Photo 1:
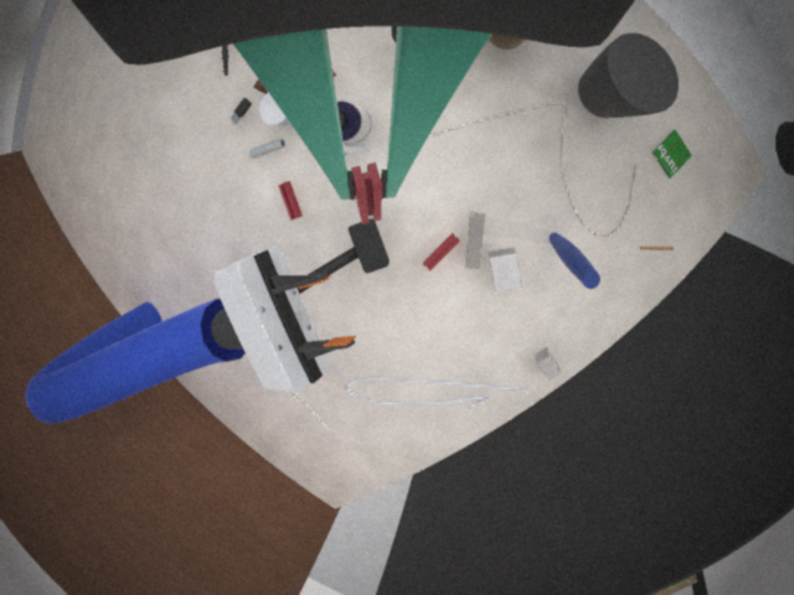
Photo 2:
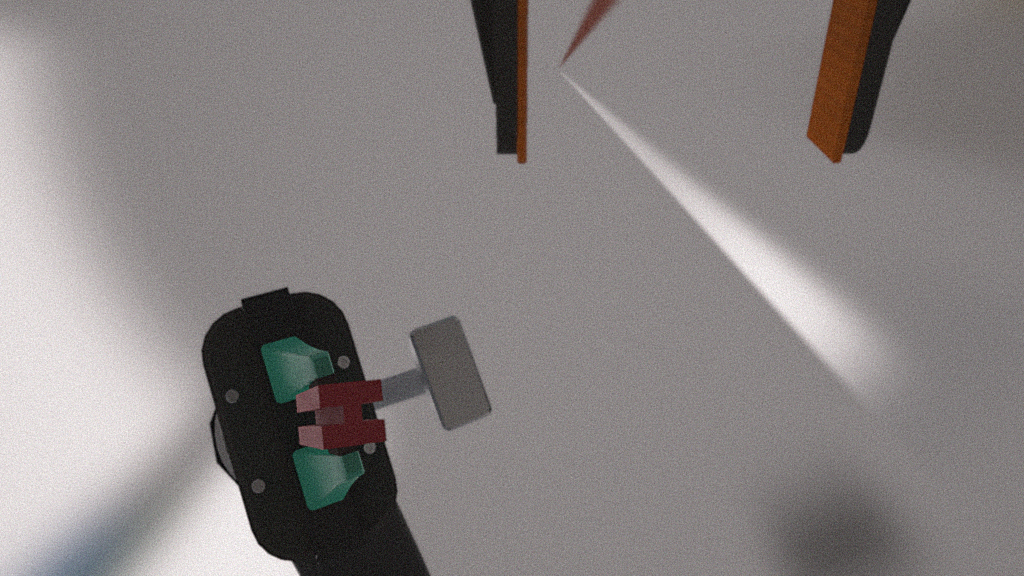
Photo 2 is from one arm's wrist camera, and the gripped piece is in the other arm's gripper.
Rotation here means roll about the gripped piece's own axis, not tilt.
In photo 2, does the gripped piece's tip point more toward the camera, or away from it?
Toward
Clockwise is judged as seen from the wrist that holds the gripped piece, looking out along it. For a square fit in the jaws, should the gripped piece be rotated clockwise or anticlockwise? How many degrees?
Clockwise, 12 deg
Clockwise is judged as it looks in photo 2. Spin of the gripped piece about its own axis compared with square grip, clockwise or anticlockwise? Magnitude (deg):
Clockwise, 12 deg
